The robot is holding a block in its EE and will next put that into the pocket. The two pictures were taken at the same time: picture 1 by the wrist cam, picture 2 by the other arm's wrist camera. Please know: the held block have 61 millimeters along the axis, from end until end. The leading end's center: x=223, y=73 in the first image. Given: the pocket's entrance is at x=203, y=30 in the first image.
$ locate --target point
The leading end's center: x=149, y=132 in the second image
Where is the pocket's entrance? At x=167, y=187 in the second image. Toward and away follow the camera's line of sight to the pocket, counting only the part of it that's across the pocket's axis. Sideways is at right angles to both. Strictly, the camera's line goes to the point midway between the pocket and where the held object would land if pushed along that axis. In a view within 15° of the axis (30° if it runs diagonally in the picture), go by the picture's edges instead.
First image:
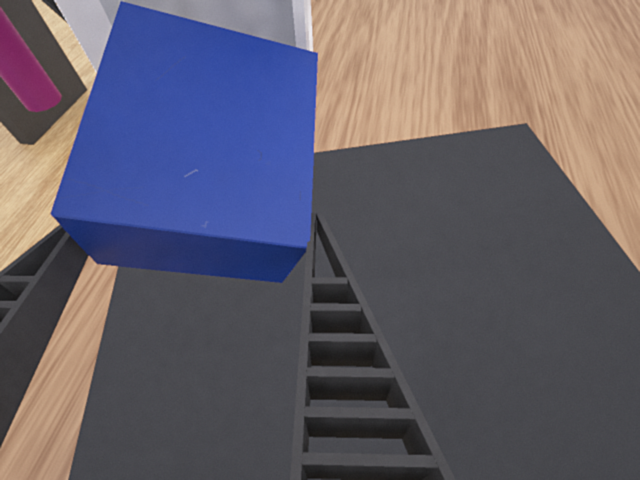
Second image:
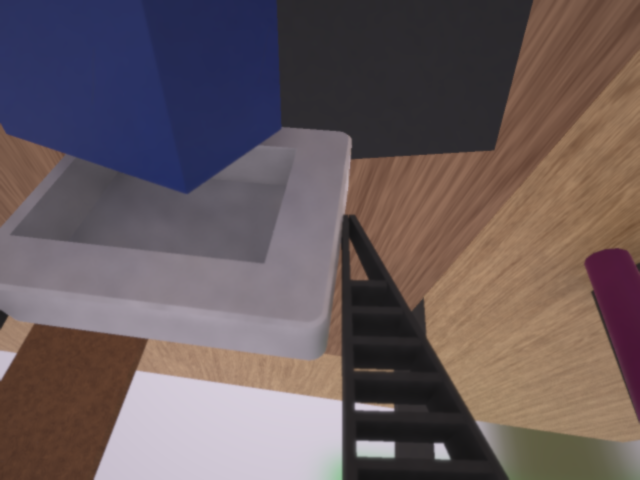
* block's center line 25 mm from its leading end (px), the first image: x=212, y=139
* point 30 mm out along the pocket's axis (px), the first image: x=180, y=89
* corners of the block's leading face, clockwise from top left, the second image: x=7, y=135, x=125, y=93, x=281, y=130, x=187, y=195
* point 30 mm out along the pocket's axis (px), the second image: x=111, y=62
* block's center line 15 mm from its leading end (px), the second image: x=130, y=65
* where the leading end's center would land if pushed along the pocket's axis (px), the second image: x=161, y=161
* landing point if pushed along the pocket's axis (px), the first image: x=227, y=58
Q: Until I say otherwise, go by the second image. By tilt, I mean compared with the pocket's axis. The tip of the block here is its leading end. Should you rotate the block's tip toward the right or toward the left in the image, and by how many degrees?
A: Toward the right, 8°
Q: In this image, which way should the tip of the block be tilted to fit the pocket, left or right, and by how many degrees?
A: Right, 8 degrees
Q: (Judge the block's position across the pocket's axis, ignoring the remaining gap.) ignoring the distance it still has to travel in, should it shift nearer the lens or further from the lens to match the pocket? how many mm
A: nearer the lens, 10.5 mm
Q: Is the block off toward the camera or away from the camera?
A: away from the camera
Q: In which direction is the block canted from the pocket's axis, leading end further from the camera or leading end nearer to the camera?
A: nearer
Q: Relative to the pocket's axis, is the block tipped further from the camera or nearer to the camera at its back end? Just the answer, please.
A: further
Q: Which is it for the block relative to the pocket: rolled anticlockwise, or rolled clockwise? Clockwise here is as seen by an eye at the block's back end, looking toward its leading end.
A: clockwise
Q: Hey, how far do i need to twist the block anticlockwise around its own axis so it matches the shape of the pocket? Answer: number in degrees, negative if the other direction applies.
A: 18
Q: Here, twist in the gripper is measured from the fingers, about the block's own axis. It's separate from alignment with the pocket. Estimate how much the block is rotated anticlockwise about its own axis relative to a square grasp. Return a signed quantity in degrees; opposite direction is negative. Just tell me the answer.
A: -18
